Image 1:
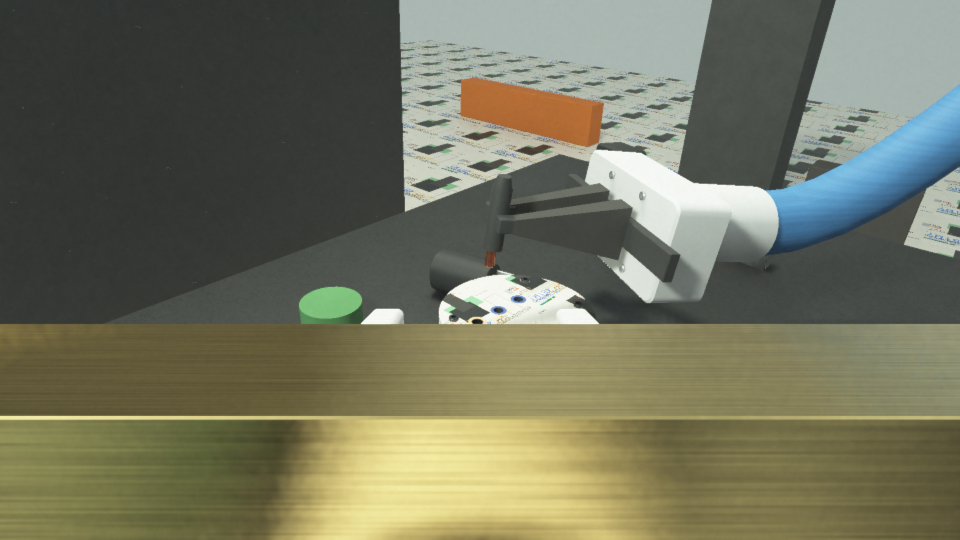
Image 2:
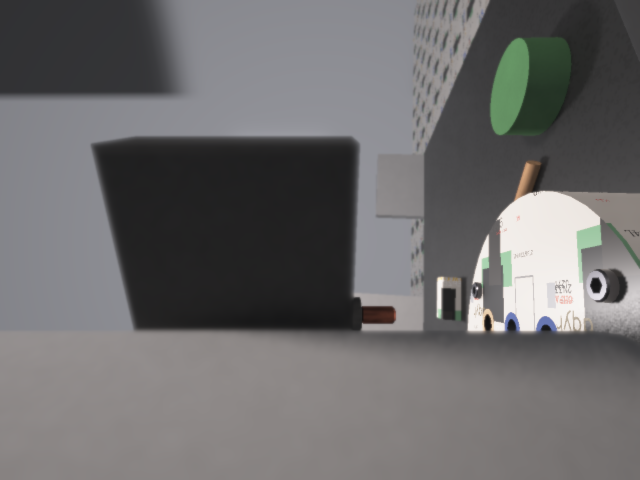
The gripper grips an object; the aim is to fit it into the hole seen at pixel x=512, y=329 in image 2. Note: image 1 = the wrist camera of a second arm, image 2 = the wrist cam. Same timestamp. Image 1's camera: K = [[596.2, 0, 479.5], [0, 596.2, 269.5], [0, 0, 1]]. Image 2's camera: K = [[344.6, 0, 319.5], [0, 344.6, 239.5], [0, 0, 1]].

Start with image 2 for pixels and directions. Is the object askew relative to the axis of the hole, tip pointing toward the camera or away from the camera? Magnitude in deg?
Away, 6°
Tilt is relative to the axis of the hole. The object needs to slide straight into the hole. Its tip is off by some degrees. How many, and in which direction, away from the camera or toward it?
6 degrees, away from the camera.
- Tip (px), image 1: (489, 266)
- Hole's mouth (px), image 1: (498, 310)
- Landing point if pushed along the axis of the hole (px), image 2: (499, 321)
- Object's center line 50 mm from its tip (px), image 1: (504, 179)
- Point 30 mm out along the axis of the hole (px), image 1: (501, 264)
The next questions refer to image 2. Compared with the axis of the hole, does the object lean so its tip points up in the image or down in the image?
Up
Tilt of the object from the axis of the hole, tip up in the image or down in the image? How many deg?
Up, 4°
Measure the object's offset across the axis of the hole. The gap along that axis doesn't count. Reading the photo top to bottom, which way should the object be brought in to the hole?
Toward the bottom
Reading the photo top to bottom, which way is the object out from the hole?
Toward the top
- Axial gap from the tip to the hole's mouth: 32 mm
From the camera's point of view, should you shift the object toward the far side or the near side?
The near side
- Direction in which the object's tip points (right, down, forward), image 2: [1.00, 0.00, 0.00]
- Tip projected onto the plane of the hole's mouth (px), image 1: (486, 314)
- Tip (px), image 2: (394, 314)
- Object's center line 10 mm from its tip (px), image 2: (363, 314)
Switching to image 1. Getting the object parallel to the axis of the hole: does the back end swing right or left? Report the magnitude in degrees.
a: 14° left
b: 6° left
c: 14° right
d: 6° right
b
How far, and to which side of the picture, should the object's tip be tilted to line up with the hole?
6° to the right
